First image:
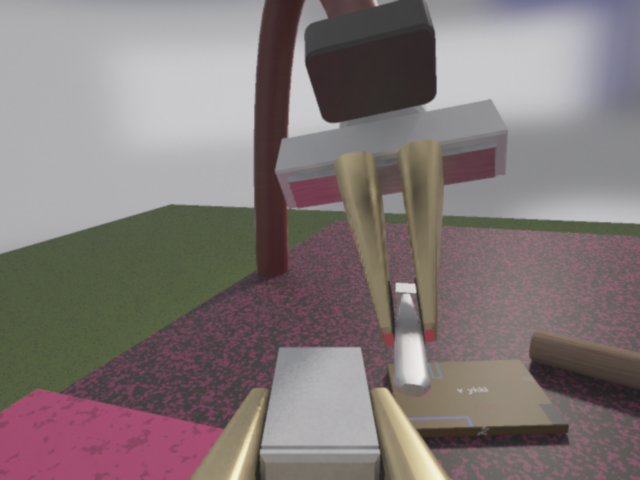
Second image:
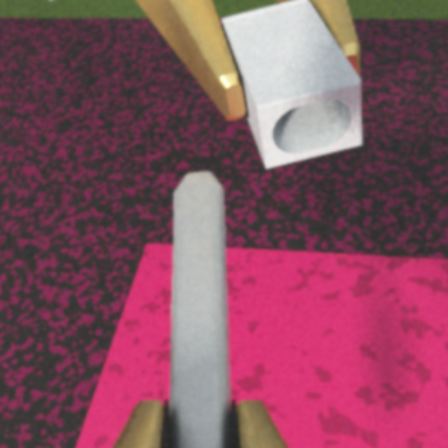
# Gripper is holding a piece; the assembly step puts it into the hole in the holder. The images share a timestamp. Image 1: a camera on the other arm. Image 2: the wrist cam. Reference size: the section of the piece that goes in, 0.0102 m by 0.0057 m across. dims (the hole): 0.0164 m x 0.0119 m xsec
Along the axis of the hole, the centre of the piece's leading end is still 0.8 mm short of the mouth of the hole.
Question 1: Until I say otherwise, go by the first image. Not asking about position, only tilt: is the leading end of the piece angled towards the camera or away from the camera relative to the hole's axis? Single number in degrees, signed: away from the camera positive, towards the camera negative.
-11

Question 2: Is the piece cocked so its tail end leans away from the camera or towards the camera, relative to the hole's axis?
Away

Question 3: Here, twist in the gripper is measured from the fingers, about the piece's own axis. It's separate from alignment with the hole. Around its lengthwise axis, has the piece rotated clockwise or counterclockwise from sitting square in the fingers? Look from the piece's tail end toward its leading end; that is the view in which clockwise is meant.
Counterclockwise

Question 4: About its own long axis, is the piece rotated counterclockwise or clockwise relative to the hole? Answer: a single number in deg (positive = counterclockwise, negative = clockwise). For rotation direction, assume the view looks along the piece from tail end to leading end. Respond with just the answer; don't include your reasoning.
1

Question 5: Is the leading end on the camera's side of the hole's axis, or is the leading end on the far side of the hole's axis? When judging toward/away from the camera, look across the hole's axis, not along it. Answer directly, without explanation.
Far side

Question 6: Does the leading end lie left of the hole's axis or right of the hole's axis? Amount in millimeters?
Right, 23.3 mm

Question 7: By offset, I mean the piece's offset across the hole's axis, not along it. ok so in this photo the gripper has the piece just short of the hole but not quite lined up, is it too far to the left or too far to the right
too far to the right

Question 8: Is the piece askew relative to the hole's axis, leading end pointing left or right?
Left

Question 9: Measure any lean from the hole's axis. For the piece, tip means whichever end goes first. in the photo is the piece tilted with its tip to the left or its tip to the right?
left

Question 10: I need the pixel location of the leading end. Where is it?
[412, 390]

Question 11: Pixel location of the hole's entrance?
[319, 374]

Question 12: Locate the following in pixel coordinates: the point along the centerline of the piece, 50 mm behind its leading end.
[408, 333]

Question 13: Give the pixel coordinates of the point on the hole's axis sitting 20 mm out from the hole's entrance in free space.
[319, 338]

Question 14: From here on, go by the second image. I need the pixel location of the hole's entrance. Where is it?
[311, 127]

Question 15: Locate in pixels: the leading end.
[199, 177]

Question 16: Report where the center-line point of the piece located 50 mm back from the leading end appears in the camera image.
[200, 423]

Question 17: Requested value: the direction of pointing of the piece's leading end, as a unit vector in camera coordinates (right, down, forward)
[0.01, -0.80, 0.61]

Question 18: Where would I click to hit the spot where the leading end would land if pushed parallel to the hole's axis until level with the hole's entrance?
[198, 175]

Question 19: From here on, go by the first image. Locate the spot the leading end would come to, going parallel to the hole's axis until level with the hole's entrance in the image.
[413, 391]

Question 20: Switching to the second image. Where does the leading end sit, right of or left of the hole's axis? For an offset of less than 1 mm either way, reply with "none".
Left

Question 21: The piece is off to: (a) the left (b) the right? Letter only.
a
